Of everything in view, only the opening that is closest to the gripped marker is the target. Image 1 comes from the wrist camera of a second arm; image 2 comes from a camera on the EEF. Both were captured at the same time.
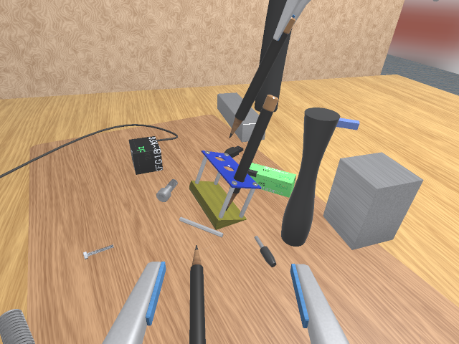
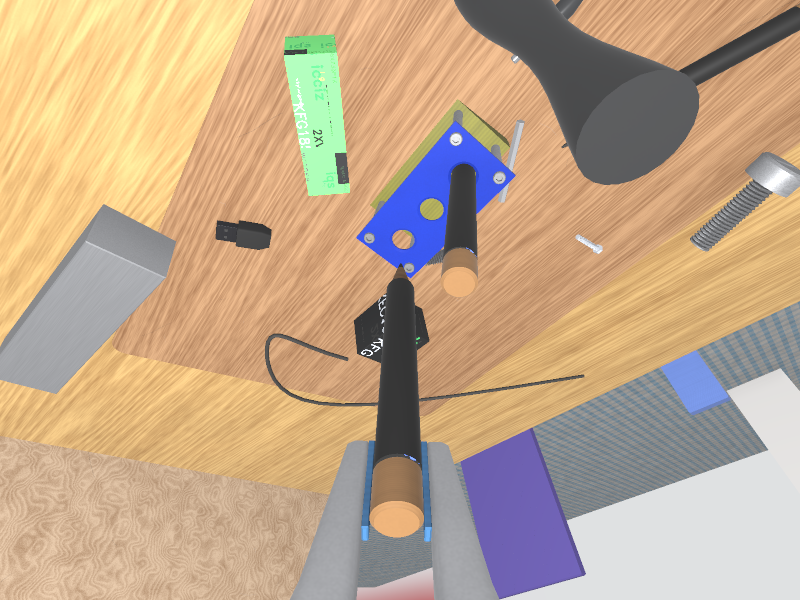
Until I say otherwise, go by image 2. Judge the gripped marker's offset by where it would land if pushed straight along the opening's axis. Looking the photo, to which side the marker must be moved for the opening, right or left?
Left

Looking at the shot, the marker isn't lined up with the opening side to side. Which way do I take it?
Left

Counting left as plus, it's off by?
-1.8 mm

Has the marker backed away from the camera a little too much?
No

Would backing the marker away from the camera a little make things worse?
No

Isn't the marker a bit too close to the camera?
Yes

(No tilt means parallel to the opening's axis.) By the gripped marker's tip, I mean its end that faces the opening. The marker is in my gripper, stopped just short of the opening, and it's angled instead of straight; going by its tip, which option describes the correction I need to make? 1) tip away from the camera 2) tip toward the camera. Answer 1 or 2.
2

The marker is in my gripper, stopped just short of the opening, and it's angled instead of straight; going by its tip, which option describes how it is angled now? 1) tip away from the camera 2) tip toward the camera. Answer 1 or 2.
1

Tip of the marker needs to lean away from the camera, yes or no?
No

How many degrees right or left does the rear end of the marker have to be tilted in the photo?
5° left.

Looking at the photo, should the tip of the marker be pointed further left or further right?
It should be pointed further right.

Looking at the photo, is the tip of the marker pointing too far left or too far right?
It's pointing too far left.
